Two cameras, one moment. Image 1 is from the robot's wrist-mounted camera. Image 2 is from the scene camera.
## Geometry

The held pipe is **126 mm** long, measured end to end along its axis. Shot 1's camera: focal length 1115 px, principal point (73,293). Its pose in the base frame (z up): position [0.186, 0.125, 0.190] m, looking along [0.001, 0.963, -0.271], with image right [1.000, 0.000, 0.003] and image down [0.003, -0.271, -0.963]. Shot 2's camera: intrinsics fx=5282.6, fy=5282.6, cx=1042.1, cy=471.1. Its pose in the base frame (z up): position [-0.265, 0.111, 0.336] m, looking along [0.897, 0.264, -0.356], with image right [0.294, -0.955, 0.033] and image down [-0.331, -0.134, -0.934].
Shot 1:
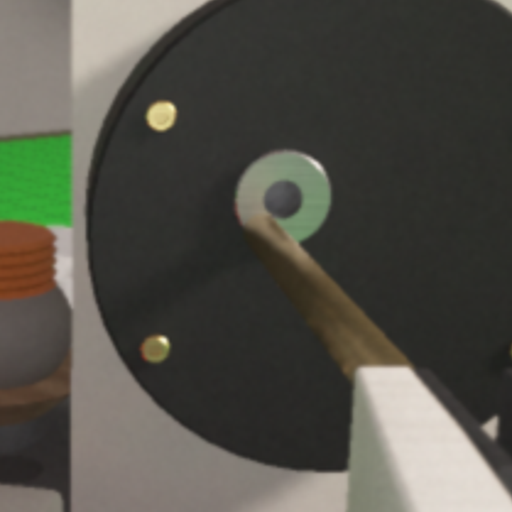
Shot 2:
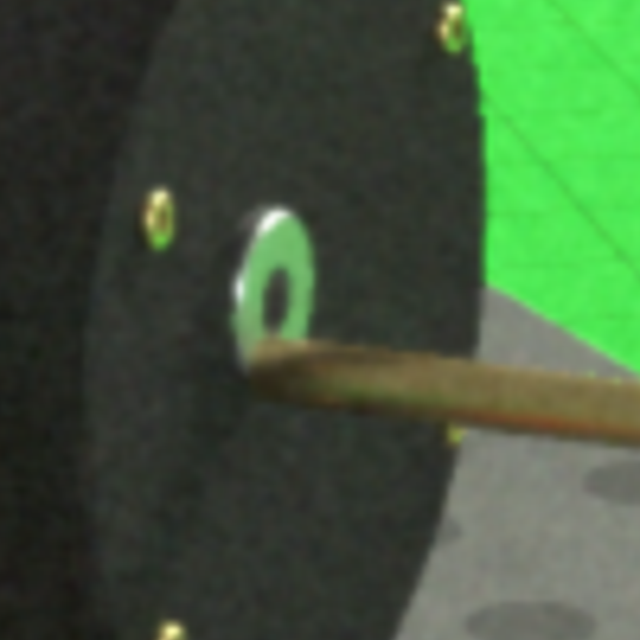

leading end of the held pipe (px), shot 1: (261,231)
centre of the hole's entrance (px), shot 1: (283,199)
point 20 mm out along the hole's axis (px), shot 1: (303,220)
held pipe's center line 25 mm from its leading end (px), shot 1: (285,260)
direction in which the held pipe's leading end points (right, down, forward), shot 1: [-0.01, -0.26, 0.97]
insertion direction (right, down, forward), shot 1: [0.00, -0.27, 0.96]
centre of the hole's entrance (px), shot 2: (276,300)
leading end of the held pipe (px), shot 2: (263,369)
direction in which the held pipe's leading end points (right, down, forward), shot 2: [-0.96, -0.12, 0.26]
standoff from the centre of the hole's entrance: 0 mm
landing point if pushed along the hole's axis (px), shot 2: (261,368)
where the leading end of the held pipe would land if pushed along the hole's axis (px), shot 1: (260,231)

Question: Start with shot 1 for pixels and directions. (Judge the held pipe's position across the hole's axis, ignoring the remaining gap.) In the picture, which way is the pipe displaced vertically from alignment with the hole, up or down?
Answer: Down

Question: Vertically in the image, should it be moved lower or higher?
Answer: Higher

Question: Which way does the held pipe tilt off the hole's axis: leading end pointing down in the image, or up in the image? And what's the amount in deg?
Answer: down, 0.7 degrees
